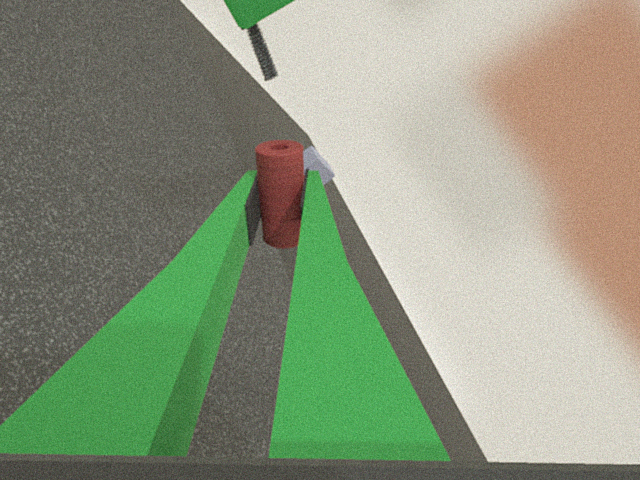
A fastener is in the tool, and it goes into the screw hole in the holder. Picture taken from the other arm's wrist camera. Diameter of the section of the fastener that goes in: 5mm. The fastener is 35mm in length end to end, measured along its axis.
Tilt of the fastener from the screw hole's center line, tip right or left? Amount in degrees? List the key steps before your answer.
Tip at (271,78)
10 mm back along its center line: (258,44)
If it were straight, that would be at (269,42)
The difference has a component of 10.9 px left
At about 3.5 px/mm, that's 10.9 / 3.5 = 3.1 mm
Its back end leans asin(3.1 / 10) = 18° that way, so its tip points right
So: Right, 18°
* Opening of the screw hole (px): (279,146)
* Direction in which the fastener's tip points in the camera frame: [0.33, 0.82, 0.48]
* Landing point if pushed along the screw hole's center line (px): (276,148)
